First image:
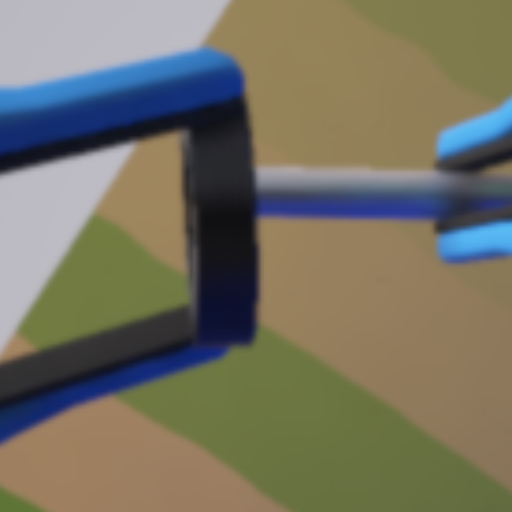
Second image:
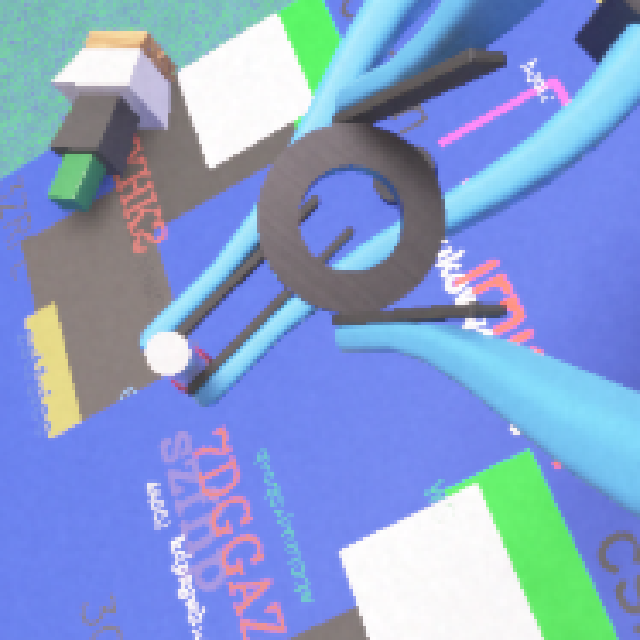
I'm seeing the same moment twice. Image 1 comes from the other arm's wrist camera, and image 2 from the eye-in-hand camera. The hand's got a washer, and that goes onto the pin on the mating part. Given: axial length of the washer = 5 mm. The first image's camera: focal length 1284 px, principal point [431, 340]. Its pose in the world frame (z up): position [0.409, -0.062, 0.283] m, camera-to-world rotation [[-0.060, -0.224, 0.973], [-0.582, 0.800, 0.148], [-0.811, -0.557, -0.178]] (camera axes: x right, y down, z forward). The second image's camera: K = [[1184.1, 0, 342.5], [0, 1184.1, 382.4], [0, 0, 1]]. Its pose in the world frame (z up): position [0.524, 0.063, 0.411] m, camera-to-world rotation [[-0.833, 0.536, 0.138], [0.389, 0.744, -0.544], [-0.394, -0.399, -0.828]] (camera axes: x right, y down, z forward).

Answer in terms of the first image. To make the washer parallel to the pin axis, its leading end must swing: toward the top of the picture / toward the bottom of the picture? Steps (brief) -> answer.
Leading end at [245, 214]
10 mm back along its center line: [139, 217]
If it were straight, that would be at [139, 212]
The difference has a component of 5.1 px toward the bottom of the picture
At about 10.6 px/mm, that's 5.1 / 10.6 = 0.5 mm
Its tail end leans asin(0.5 / 10) = 3° that way, so its leading end points toward the top of the picture
So: down
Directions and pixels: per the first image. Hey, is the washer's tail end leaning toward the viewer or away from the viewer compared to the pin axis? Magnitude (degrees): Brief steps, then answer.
If it were straight, the washer would be seen about 83° from end-on
It's seen about 85° from end-on
Its tail end leans 85 - 83 = 2° away from the viewer, so its leading end points toward the viewer
So: 2 degrees away
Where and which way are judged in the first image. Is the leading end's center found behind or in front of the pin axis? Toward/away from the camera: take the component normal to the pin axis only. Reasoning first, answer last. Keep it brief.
Leading end at [245, 214], pin at [246, 191]
Gap along the axis ≈ 4.0 mm
Pushed straight on, it lands at [287, 215]
Its miss has a component of 40.6 px toward the viewer
Scale that way ≈ 1.3 px/mm
Offset = 40.6 / 1.3 = 31.2 mm
So: in front
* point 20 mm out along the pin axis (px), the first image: [73, 188]
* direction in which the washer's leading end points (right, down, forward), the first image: [0.97, -0.05, 0.22]
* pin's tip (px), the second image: [167, 353]
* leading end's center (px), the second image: [349, 222]
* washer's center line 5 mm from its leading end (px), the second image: [351, 218]
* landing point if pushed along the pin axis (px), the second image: [347, 227]
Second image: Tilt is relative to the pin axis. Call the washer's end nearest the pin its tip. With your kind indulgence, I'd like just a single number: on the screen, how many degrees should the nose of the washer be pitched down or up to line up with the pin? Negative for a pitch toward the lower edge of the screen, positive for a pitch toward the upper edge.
-4°
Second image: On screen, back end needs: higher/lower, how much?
Higher, 4°
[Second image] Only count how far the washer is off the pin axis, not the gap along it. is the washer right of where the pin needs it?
yes
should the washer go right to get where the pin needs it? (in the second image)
no
